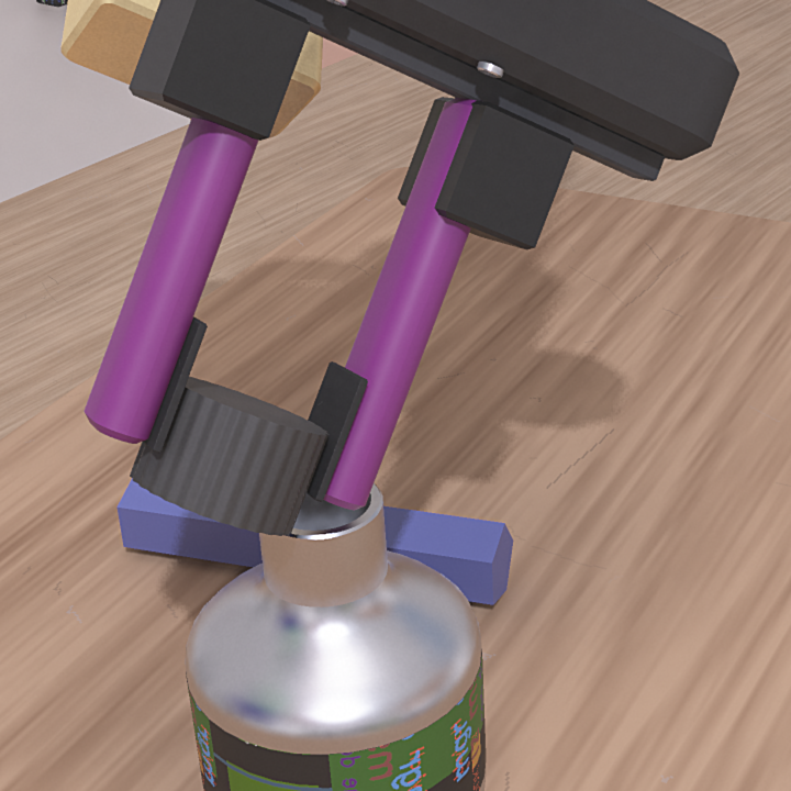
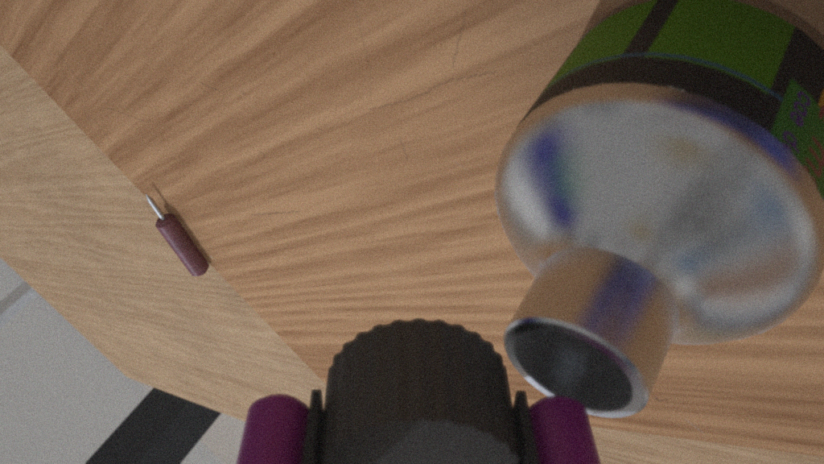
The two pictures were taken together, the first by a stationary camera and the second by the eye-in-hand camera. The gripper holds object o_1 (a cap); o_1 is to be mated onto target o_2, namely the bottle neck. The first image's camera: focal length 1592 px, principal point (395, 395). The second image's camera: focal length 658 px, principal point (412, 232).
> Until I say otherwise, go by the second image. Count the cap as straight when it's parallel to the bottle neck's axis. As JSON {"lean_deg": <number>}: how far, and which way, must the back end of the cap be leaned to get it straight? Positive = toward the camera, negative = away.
{"lean_deg": -21}
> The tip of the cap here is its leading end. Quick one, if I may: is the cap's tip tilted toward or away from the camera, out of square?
Away
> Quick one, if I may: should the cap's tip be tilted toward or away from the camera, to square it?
Toward
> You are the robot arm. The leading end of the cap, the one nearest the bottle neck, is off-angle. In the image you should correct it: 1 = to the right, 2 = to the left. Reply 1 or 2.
1
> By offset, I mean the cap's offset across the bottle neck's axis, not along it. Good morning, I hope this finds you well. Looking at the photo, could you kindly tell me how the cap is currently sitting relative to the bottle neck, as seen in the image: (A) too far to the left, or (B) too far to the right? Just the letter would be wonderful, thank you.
A
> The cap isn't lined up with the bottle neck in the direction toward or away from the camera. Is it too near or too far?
Too far
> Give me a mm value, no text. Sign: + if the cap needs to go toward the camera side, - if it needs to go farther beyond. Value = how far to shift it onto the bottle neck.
12.6
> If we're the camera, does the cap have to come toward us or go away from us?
toward us
